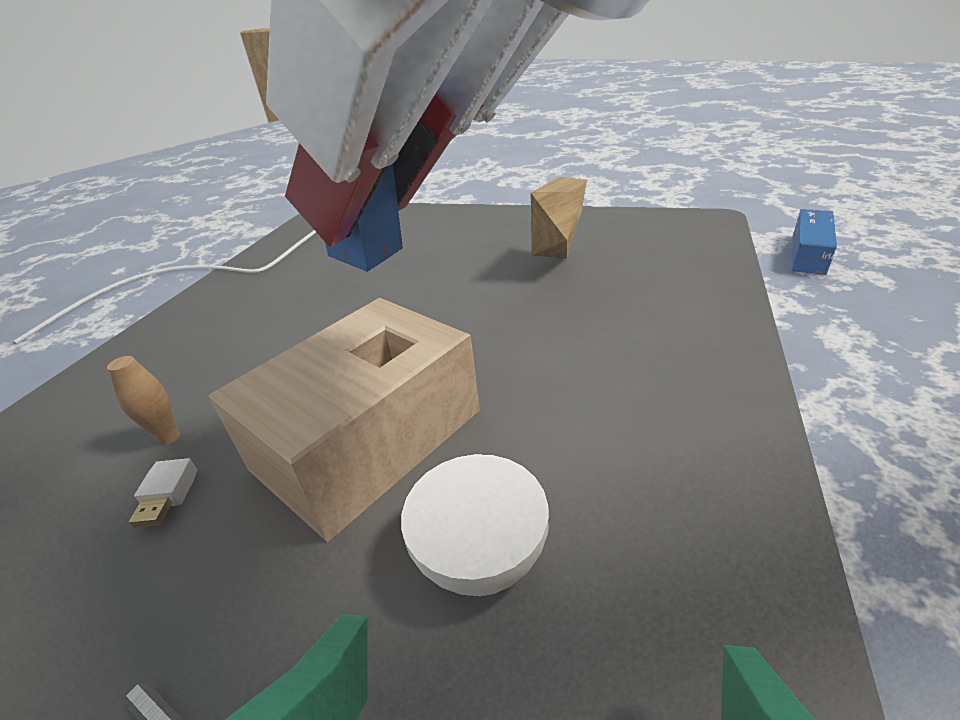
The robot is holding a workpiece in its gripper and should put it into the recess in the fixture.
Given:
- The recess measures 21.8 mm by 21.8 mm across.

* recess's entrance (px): (381, 345)
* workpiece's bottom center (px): (366, 254)
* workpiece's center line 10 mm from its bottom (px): (362, 231)
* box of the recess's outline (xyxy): [348, 327, 415, 365]
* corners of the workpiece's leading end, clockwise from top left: (331, 257), (365, 237), (400, 250), (367, 272)
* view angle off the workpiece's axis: 60°
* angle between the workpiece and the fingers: 37°
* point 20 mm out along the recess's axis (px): (372, 307)
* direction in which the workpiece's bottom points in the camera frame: [0.01, 0.74, 0.68]
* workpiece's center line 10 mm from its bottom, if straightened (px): (360, 230)
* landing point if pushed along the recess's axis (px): (388, 346)

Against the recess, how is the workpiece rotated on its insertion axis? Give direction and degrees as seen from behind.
Anticlockwise 6°

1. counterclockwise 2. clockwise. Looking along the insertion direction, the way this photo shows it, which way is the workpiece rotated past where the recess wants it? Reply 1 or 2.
1

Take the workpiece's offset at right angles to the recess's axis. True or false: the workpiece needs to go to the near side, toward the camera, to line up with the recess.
False

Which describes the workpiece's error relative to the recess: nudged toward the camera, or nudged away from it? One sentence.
It's nudged toward the camera.

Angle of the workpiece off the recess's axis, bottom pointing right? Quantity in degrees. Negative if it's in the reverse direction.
-3

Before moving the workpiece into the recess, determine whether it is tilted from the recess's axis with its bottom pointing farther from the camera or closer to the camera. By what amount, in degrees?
farther, 7°

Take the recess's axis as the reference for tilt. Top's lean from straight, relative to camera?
7° toward the camera.
